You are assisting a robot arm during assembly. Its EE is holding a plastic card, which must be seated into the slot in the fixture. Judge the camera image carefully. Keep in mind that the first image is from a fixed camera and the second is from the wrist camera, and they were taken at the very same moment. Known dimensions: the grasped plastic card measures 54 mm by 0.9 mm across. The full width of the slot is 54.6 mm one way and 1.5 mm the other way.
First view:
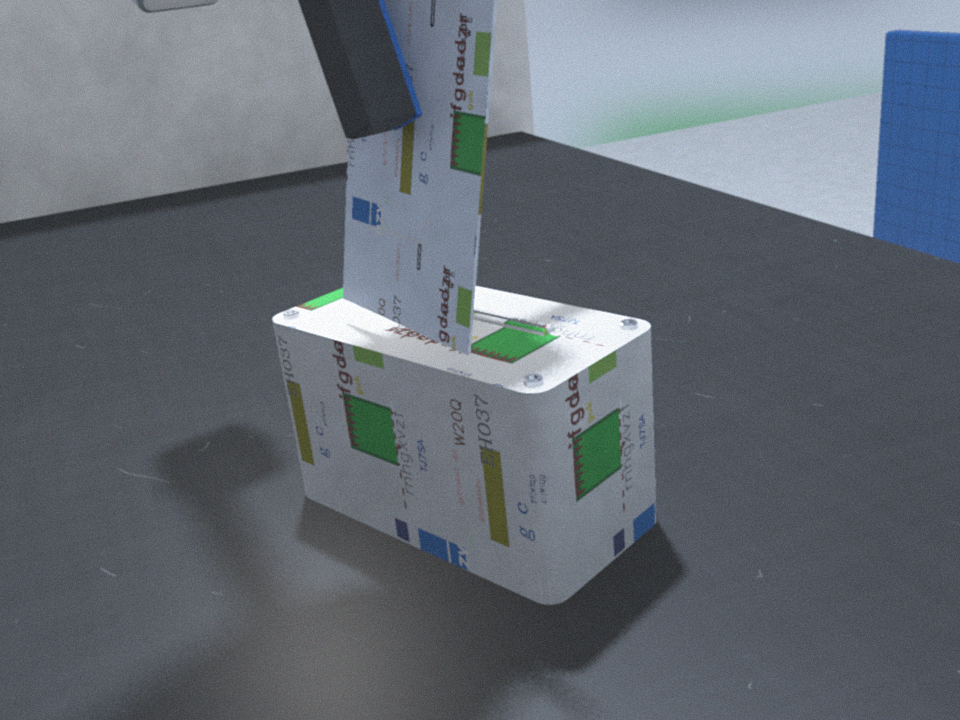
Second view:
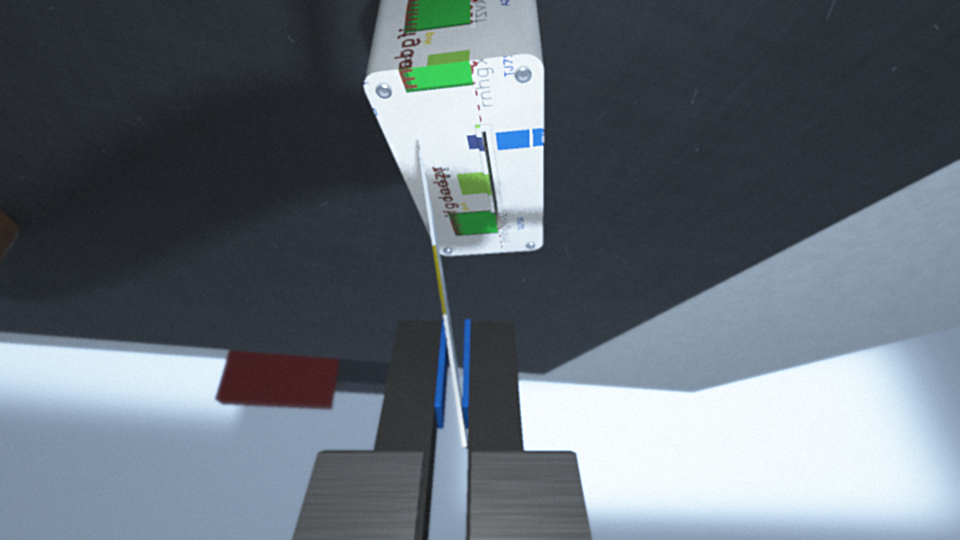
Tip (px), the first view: [401, 325]
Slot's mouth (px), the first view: [466, 309]
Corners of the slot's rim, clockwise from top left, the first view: [398, 295], [402, 293], [543, 325], [539, 327]
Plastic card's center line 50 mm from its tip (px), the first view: [412, 128]
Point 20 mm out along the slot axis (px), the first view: [458, 239]
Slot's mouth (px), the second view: [492, 187]
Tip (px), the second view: [429, 199]
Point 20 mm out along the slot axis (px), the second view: [493, 233]
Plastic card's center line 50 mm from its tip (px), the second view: [449, 328]
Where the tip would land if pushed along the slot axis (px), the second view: [429, 191]
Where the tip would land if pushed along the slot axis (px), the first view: [403, 338]

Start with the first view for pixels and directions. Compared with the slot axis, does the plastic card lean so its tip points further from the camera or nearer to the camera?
Nearer

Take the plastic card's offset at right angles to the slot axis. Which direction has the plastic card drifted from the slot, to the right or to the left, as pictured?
It has drifted to the left.

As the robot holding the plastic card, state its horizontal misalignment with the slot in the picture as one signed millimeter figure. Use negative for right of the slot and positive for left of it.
+18 mm

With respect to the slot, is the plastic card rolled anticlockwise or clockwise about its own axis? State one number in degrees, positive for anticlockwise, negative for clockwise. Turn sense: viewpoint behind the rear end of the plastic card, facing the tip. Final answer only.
-8

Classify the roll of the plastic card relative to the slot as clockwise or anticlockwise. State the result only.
Clockwise

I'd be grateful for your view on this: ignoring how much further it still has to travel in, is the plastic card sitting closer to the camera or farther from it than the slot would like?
closer

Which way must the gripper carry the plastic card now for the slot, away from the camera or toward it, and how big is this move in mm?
Away from the camera, 16 mm.

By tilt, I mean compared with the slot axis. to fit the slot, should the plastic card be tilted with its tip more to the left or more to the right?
right

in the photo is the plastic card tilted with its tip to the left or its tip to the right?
left

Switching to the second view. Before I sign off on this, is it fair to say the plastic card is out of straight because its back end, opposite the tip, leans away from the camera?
Yes

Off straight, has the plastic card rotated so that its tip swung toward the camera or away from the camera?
Toward the camera
